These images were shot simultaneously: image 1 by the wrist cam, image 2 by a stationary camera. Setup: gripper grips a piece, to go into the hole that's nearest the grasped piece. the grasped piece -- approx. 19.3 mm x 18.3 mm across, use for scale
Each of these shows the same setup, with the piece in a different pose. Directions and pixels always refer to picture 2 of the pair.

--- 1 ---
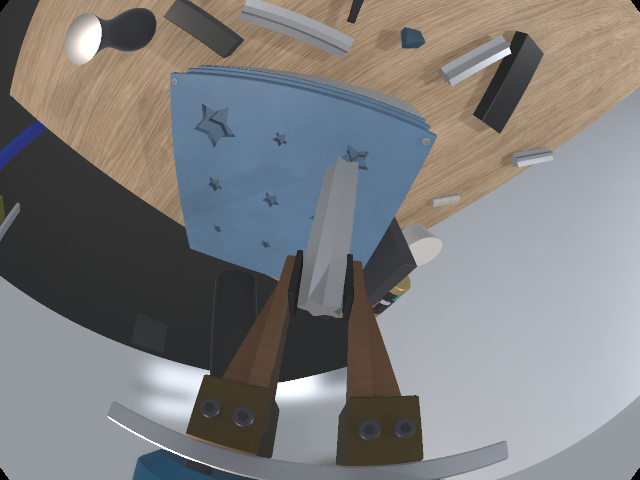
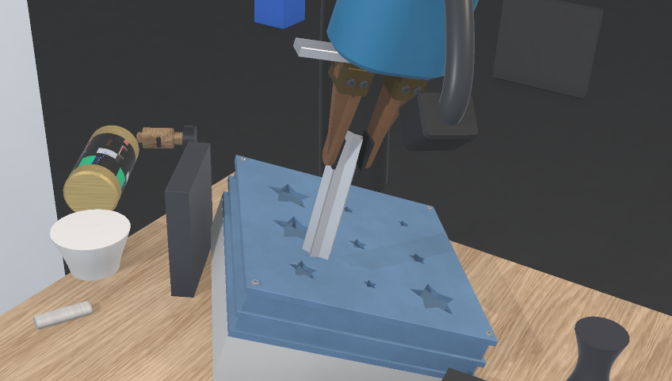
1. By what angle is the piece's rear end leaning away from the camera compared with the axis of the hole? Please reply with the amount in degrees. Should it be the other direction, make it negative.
+9.6
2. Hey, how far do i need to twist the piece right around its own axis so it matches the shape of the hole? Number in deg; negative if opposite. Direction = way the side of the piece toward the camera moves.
+1.7
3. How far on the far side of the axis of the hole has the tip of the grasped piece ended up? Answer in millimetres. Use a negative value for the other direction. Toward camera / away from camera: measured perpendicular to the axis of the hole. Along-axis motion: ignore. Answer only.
+2.5
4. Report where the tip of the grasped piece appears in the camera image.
[317, 253]
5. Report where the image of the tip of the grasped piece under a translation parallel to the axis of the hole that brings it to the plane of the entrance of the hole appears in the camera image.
[310, 269]

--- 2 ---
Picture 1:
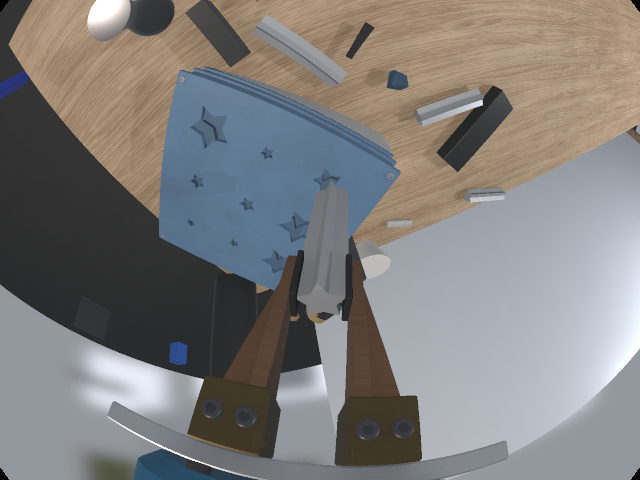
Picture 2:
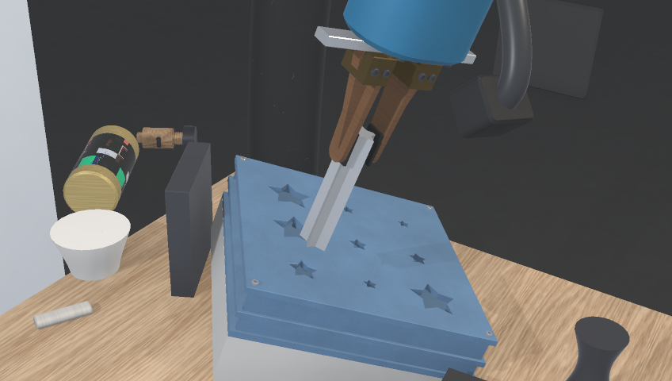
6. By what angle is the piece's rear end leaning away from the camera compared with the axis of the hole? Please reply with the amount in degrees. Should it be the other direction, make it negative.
-2.7
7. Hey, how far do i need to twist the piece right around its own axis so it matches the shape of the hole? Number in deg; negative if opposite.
+1.0
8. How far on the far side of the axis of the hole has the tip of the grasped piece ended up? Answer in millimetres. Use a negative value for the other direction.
-7.3
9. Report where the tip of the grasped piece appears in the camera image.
[314, 241]
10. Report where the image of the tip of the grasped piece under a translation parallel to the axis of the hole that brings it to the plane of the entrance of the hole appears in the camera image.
[300, 274]

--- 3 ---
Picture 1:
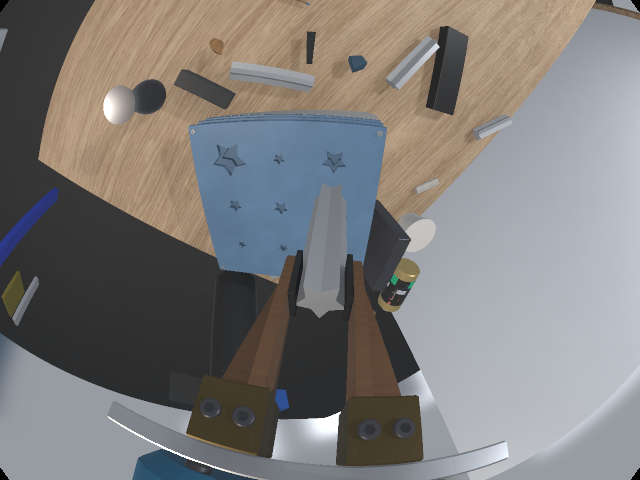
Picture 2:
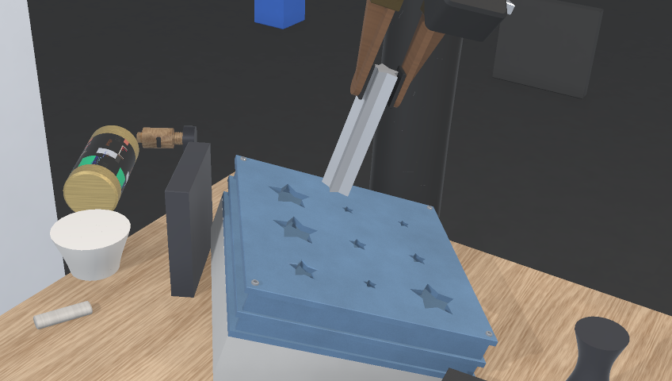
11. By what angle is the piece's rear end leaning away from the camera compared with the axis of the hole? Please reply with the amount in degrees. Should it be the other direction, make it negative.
0.0
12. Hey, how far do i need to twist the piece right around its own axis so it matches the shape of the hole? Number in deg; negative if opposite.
0.0
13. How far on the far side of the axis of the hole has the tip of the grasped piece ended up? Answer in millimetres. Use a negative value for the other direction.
0.0
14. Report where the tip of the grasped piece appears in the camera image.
[336, 187]
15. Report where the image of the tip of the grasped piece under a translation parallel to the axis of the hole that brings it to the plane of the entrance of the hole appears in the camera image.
[303, 269]

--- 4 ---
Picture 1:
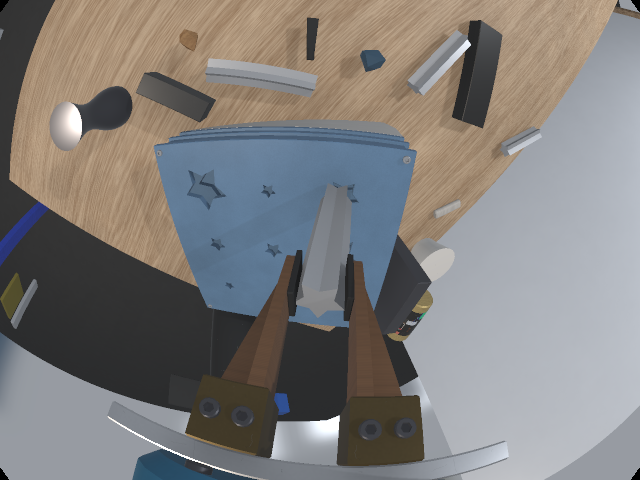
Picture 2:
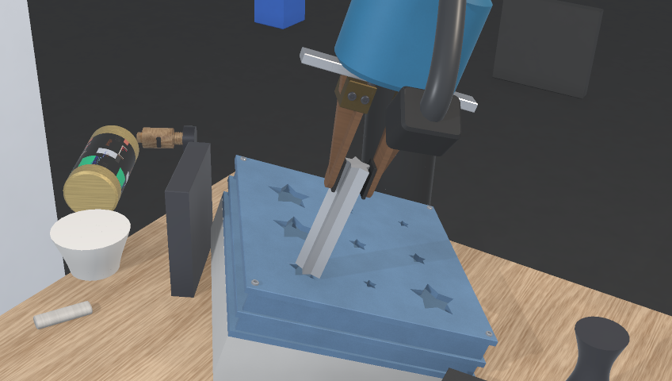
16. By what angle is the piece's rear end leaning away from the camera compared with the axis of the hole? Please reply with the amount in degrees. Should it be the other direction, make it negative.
+0.6
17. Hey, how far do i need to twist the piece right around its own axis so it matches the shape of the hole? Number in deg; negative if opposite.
0.0
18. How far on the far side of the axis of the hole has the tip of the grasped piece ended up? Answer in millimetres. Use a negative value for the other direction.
+0.8
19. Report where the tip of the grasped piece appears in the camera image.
[309, 269]
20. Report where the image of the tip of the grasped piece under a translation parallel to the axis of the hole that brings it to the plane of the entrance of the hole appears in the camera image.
[308, 270]

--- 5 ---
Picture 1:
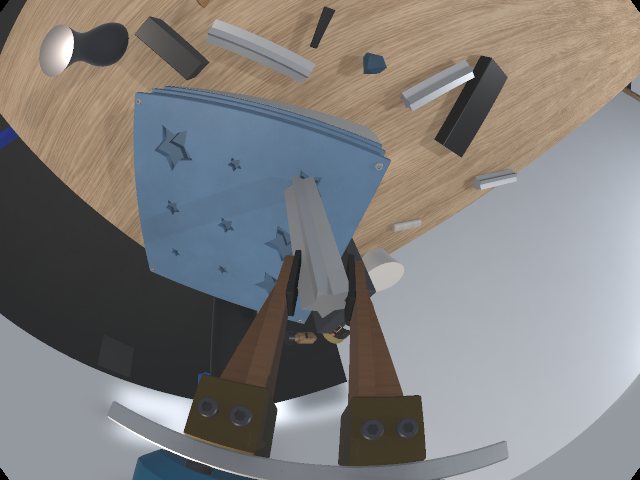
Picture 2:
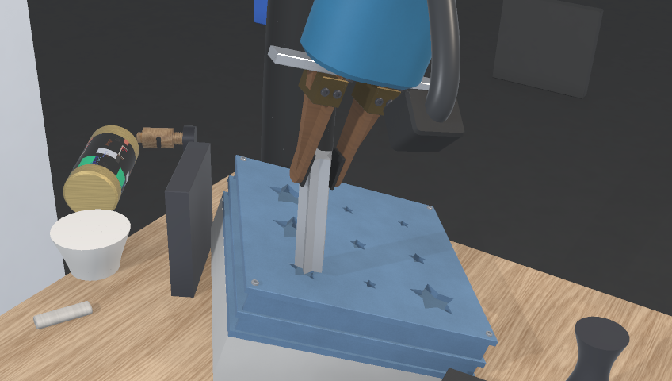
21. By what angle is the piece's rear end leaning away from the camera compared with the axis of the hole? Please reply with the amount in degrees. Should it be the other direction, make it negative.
-4.9
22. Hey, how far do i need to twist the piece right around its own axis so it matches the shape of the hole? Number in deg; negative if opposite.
-6.0
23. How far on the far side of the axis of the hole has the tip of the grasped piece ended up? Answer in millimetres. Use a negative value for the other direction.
+1.2
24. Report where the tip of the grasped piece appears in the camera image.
[309, 266]
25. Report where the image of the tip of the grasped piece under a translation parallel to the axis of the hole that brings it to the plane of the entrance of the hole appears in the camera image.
[308, 270]

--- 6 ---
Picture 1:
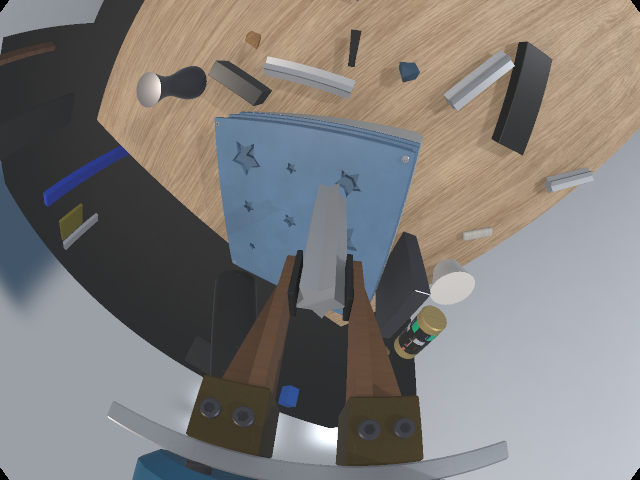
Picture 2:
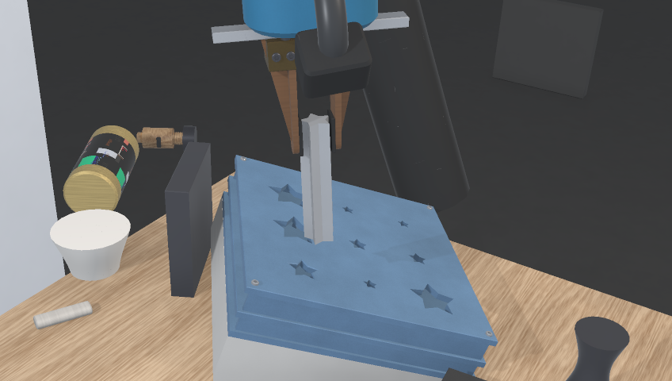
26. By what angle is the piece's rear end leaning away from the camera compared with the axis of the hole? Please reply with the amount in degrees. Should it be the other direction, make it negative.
-6.8
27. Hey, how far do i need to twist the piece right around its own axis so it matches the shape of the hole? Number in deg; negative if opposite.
-10.1
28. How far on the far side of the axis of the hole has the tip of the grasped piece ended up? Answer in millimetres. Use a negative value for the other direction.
-0.8
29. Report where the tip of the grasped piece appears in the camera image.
[320, 236]
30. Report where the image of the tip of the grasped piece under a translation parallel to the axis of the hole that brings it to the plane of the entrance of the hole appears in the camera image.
[306, 270]
